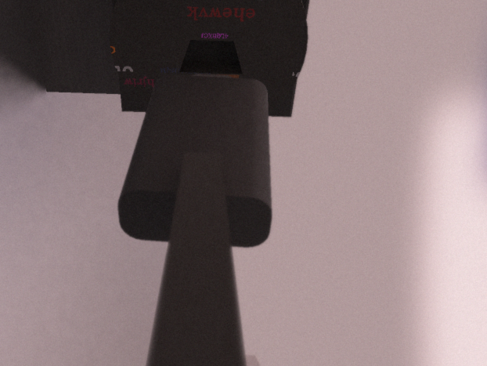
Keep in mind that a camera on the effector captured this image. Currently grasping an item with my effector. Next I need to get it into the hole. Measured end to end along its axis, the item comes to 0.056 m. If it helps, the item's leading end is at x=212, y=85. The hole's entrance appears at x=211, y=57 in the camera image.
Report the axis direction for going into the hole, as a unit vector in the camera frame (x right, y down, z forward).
[0.05, -0.67, 0.74]

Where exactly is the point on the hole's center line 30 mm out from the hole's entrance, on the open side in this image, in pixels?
x=208, y=107

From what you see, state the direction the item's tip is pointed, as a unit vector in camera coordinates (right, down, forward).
[0.09, -0.65, 0.76]

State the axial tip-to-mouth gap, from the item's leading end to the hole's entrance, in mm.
22.1 mm

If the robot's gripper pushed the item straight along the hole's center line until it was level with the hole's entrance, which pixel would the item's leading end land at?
x=213, y=50

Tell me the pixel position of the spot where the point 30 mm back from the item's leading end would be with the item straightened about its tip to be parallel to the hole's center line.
x=209, y=147

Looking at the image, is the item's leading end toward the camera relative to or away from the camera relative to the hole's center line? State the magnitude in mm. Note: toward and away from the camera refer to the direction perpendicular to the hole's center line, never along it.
Toward, 2.3 mm

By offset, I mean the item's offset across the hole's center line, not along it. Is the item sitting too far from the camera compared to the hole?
No

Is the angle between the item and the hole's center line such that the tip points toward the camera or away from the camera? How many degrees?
Away, 1 deg

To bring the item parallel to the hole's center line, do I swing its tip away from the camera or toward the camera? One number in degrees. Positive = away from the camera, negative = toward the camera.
-1

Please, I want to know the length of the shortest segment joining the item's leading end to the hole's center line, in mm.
2.3 mm
